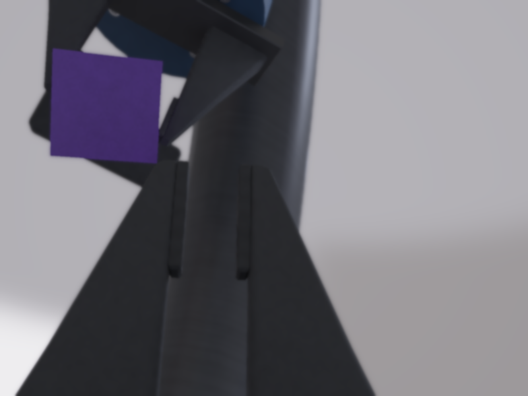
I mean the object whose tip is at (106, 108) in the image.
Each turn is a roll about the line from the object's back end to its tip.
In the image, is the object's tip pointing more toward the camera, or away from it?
toward

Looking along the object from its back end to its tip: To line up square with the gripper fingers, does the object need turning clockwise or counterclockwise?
counterclockwise

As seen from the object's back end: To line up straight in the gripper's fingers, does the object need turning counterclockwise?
yes
